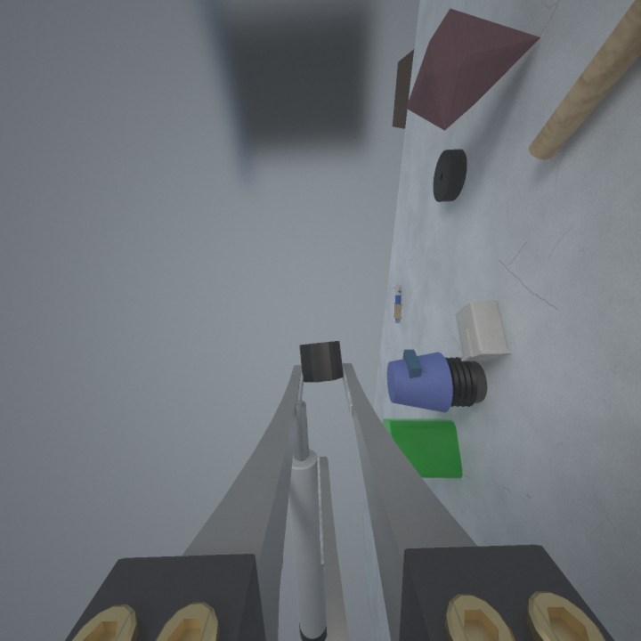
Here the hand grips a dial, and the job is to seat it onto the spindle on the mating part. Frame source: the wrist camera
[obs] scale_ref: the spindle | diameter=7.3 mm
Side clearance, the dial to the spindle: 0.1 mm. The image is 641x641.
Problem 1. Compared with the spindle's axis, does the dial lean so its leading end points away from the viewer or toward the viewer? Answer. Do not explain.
toward
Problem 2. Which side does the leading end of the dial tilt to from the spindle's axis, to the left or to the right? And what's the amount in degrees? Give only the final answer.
right, 2°
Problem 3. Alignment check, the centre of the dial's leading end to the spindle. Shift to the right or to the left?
left
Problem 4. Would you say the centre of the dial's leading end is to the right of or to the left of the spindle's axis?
right
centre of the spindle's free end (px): (297, 401)
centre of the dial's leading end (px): (323, 379)
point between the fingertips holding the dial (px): (323, 367)
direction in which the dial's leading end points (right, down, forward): [0.11, 0.99, -0.10]
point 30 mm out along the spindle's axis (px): (293, 336)
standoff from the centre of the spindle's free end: 10 mm
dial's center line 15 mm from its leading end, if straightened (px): (321, 346)
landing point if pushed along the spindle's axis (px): (324, 400)
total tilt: 15°
